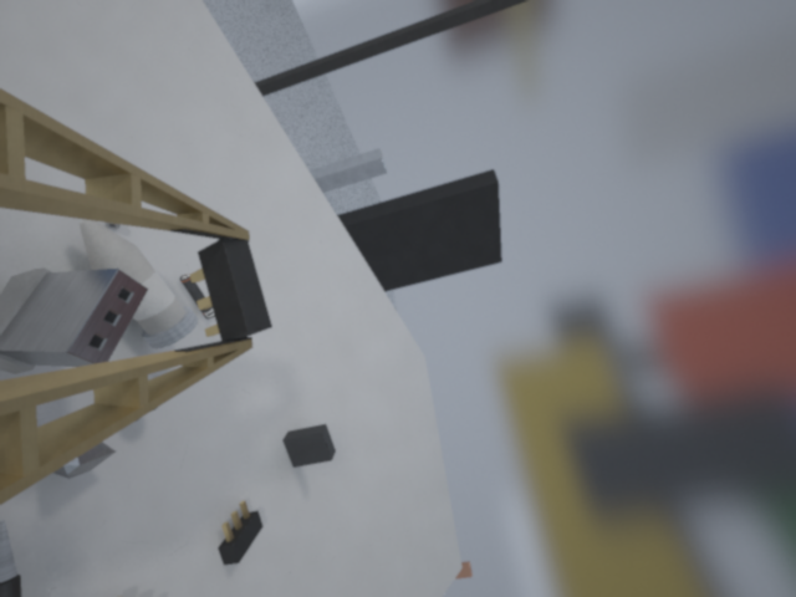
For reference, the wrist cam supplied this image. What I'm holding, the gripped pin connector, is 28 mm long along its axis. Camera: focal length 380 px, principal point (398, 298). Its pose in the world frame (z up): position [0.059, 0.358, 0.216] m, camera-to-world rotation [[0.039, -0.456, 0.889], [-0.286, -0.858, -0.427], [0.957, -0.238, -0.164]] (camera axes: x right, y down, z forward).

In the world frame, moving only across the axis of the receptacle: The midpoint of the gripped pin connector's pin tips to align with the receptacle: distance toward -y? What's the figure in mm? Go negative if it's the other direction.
1.8
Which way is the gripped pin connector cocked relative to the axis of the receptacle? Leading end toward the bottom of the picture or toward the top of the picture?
down
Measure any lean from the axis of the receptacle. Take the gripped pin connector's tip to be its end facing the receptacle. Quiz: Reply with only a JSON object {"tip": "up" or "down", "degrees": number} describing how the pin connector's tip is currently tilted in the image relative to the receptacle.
{"tip": "down", "degrees": 16}
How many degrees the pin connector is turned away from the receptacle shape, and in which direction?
33° counterclockwise
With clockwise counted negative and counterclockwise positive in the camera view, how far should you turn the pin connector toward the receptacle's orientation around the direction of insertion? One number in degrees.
-33°
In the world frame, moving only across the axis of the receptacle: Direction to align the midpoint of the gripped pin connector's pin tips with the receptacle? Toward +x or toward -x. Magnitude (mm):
5.8 mm -x
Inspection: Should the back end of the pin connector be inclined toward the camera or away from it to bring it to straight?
The back end should be inclined 9° away from the camera.
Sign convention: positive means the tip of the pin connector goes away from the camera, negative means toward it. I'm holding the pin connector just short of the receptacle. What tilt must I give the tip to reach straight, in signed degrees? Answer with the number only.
-9
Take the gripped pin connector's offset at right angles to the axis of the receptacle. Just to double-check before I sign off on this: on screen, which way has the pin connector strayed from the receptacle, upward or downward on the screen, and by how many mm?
Upward, 4.6 mm
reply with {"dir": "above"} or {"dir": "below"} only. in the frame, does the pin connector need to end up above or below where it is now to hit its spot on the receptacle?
{"dir": "below"}
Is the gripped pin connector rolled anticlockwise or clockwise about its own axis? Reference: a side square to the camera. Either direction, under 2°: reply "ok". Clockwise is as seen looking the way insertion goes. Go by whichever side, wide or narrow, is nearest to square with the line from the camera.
clockwise
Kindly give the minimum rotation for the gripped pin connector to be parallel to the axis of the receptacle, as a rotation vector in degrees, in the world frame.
[18, -1, 4]
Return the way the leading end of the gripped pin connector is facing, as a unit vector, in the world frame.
[0.20, -0.19, -0.96]
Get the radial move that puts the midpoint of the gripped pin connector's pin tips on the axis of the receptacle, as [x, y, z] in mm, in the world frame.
[-5.8, -1.8, -1.5]
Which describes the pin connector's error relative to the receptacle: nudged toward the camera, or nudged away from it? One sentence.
It's nudged away from the camera.
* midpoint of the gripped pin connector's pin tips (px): (201, 305)
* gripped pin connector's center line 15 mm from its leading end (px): (225, 294)
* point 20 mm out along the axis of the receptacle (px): (146, 316)
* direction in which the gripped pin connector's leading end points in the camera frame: [-0.86, 0.30, 0.42]
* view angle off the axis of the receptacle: 36°
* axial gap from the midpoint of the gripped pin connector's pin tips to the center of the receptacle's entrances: 45.9 mm
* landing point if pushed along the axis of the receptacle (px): (121, 307)
